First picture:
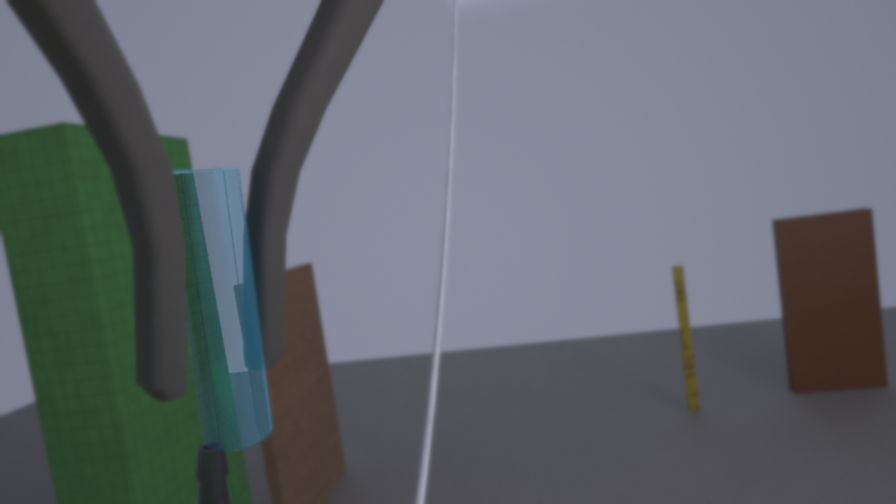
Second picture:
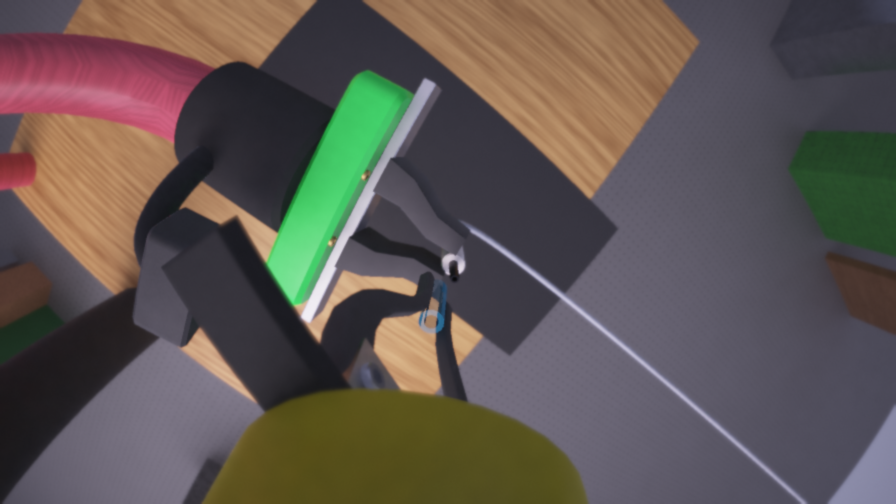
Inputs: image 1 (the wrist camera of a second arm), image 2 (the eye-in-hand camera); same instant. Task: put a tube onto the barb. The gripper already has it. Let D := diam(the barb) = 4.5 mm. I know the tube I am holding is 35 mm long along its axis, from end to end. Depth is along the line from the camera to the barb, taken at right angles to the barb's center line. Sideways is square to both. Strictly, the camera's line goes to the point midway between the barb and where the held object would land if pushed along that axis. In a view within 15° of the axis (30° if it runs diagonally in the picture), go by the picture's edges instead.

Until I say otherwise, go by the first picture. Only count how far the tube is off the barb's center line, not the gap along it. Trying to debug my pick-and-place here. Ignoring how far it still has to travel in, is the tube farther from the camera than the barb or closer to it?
Closer

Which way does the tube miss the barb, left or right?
right

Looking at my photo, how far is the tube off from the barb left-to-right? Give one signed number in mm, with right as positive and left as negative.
+4 mm

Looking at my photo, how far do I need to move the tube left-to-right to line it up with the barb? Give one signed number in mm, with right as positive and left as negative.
-4 mm

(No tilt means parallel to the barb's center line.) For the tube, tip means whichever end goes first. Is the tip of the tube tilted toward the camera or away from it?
away

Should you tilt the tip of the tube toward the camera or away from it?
toward

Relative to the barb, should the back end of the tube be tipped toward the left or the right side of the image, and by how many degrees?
Toward the right side, 5 degrees

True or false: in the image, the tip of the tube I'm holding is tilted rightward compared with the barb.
True
